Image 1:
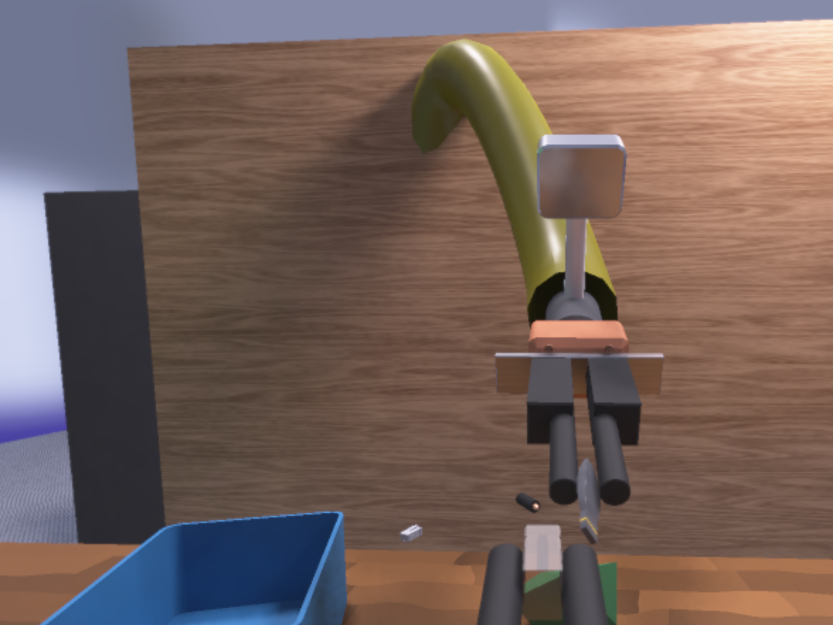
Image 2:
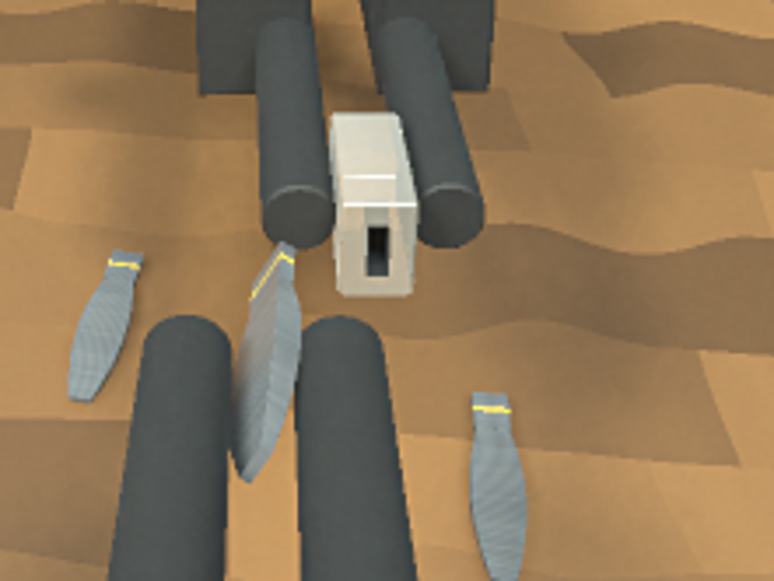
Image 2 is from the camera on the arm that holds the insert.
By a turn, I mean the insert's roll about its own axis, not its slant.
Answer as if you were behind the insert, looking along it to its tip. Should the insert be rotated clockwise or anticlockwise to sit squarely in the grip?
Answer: anticlockwise
